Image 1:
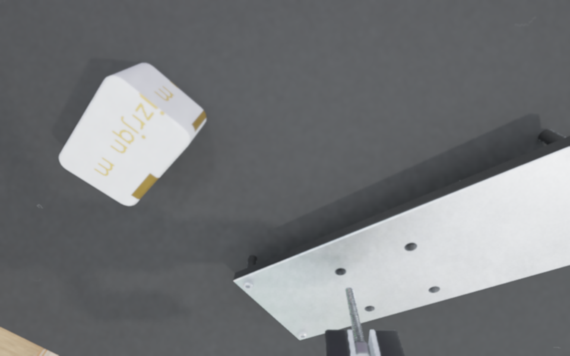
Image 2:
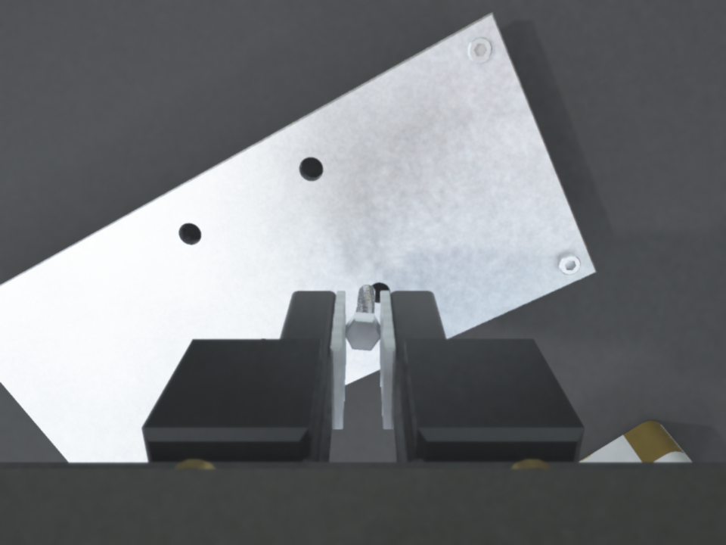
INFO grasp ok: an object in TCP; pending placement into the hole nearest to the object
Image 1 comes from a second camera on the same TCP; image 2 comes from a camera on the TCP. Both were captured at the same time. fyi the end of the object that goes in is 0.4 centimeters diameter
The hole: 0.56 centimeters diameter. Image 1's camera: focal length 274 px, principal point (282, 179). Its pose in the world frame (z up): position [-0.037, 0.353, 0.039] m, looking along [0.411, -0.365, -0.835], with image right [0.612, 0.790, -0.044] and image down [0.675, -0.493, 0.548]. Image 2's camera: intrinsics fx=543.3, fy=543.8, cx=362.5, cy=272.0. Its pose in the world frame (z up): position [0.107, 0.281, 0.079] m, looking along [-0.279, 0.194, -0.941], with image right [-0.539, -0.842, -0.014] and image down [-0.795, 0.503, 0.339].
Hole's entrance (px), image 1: (340, 271)
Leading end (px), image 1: (349, 288)
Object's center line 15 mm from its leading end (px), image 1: (355, 322)
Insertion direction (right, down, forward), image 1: [0.04, -0.55, 0.84]
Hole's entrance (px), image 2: (379, 292)
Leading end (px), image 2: (366, 292)
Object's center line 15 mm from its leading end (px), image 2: (364, 313)
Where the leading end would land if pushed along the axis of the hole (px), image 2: (367, 281)
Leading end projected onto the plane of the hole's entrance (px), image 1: (346, 275)
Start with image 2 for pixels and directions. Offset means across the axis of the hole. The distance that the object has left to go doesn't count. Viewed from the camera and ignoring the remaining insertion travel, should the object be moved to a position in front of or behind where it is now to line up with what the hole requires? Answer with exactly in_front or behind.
behind
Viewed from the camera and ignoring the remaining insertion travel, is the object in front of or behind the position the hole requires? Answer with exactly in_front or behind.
in_front
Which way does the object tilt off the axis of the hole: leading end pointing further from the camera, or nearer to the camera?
Further
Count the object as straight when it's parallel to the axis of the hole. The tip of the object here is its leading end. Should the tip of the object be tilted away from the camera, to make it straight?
No
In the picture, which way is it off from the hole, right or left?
left
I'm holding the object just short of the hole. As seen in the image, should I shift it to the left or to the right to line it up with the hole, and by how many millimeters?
To the right, 3.0 mm
